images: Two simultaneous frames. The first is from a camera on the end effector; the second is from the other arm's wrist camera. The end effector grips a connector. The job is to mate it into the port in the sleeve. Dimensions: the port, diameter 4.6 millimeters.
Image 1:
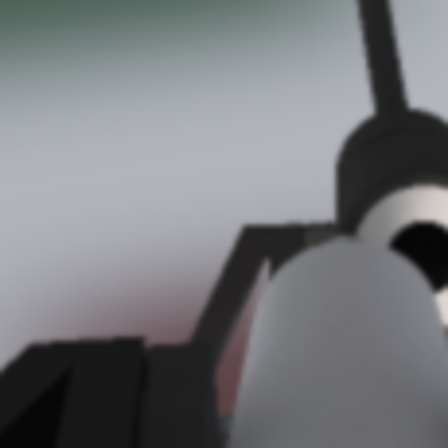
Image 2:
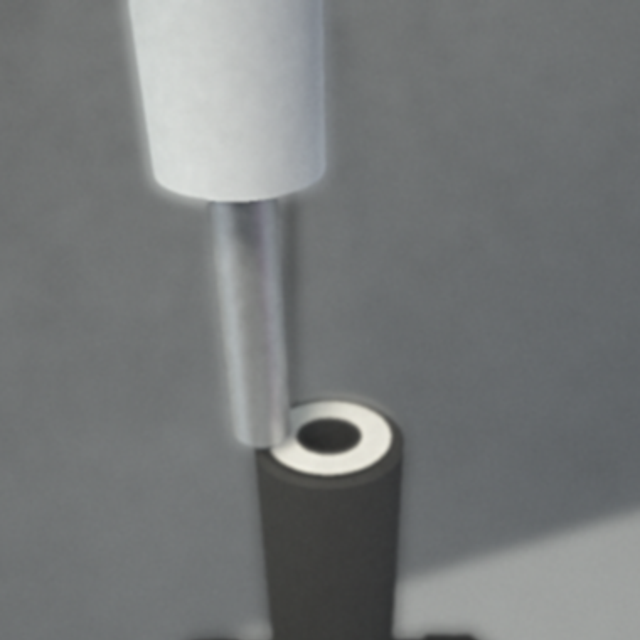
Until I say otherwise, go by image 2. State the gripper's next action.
Shift the connector 4.5 mm to the right. Then slide it straight in.
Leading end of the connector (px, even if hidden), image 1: x=347, y=267
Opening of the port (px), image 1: x=424, y=258
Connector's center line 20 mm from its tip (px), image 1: x=348, y=344
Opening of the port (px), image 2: x=329, y=436
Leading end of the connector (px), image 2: x=262, y=437
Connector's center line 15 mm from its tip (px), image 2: x=244, y=222
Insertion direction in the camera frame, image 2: [-0.01, 0.77, 0.64]
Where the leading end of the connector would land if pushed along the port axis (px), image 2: x=262, y=440
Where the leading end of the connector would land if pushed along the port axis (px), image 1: x=347, y=266
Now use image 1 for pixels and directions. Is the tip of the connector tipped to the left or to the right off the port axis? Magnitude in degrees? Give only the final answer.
0 degrees
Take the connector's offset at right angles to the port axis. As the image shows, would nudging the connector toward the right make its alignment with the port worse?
No
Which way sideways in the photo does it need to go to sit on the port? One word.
right
